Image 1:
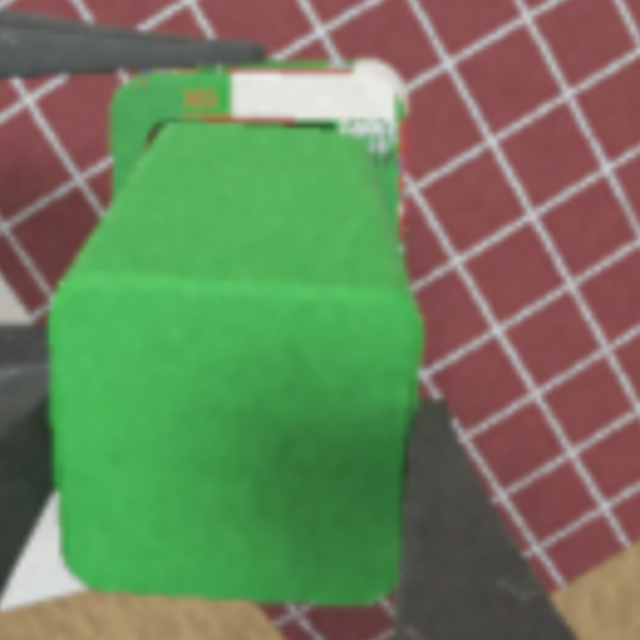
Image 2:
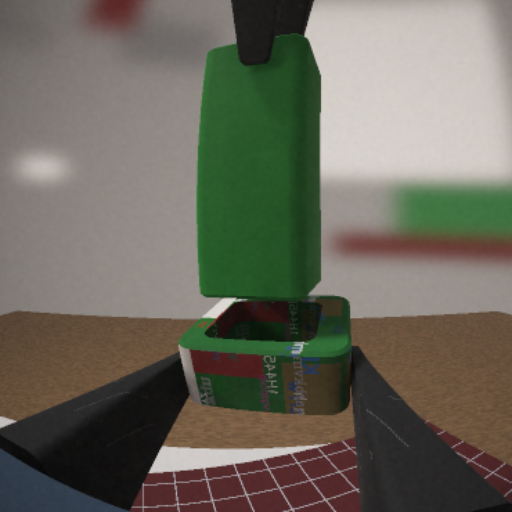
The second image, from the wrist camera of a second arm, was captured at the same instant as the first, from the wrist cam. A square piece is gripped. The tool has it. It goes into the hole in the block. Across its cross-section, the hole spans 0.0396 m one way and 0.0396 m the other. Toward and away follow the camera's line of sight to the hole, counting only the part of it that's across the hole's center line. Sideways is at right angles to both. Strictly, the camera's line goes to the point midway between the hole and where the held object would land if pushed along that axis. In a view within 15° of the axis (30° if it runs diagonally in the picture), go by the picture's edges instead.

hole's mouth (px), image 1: (247, 220)
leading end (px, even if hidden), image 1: (258, 228)
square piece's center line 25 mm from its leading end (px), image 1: (252, 269)
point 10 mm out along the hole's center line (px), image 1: (239, 234)
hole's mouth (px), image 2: (268, 318)
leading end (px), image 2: (265, 288)
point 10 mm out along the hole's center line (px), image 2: (266, 293)
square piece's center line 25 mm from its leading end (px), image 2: (263, 222)
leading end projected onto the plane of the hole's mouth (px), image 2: (266, 314)
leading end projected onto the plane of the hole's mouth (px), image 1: (265, 213)
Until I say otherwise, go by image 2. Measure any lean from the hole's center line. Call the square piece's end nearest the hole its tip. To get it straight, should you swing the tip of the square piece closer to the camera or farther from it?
farther
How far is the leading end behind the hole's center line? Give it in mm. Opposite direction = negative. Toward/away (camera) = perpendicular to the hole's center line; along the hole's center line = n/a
3.7
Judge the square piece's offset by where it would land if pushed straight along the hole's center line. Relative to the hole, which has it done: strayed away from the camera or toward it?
away
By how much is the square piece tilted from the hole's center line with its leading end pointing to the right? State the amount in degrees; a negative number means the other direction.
-1
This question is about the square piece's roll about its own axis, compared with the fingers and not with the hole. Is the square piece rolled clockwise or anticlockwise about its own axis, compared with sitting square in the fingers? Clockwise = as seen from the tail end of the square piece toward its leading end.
clockwise
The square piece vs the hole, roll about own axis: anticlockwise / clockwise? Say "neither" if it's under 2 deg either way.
clockwise
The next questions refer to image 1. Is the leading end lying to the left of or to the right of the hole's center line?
right
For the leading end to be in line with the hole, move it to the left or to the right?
left
